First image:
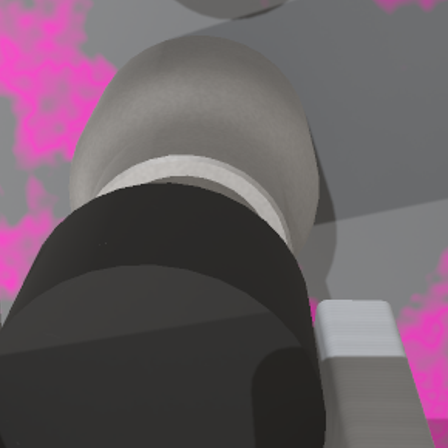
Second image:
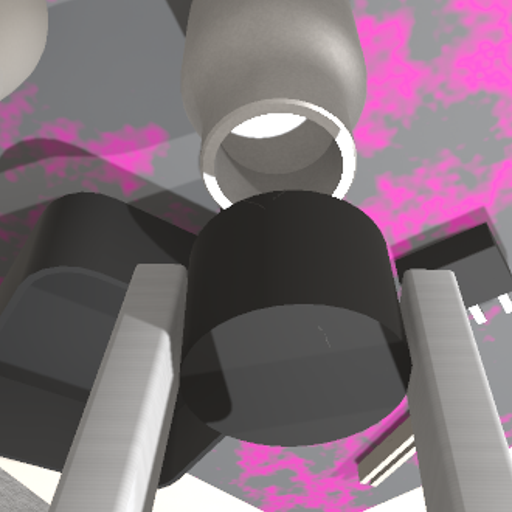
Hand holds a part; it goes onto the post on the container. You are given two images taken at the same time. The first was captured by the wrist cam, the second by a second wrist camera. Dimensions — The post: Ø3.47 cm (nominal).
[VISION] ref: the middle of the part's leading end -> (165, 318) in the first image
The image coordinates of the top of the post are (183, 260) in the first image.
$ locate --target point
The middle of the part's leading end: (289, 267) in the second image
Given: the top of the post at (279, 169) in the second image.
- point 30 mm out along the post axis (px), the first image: (172, 346)
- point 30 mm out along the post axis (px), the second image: (284, 264)
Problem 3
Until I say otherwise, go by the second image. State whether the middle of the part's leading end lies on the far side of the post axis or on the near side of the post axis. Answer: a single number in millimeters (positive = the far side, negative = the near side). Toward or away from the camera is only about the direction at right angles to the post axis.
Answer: 3.1
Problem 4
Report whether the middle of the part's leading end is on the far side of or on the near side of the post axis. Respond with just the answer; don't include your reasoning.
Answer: far side
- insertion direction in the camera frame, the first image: [0.07, -0.39, 0.92]
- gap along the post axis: 27.8 mm
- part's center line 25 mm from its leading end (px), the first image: (150, 415)
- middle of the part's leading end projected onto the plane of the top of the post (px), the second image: (283, 180)
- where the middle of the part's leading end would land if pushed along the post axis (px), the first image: (177, 242)
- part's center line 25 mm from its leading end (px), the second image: (295, 371)
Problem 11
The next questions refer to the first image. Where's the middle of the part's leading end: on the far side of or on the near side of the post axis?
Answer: near side
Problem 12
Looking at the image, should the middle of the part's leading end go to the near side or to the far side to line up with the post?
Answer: far side
